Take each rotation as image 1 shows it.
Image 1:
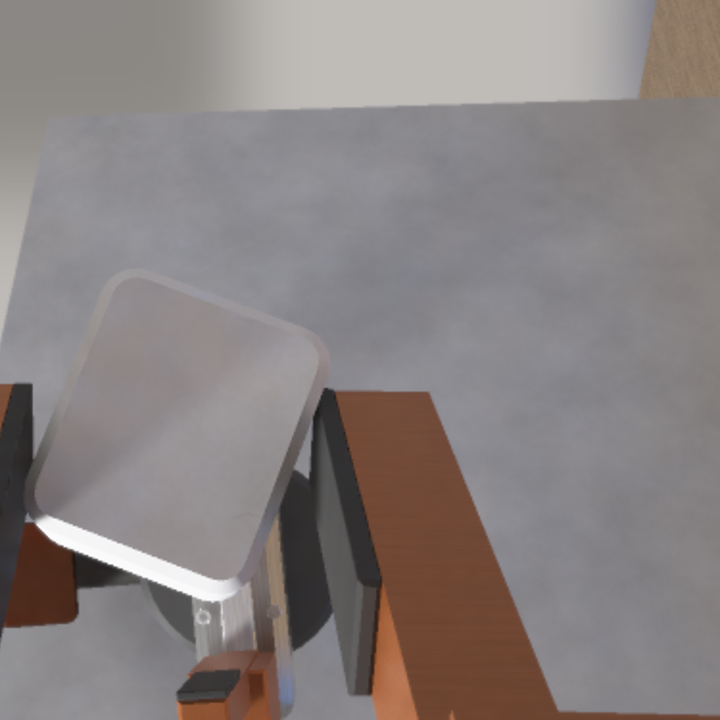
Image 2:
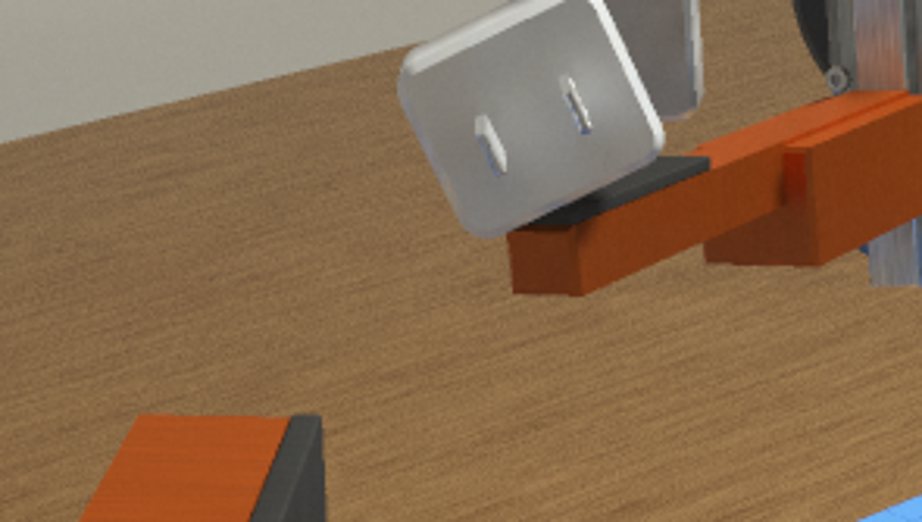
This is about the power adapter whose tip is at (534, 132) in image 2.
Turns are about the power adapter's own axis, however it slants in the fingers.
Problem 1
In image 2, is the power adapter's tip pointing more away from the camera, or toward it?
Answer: Toward
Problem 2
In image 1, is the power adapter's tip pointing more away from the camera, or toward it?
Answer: Away
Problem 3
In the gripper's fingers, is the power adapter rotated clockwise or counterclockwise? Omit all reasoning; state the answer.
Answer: Clockwise
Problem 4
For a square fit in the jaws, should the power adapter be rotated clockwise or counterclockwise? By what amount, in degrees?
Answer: 20° counterclockwise
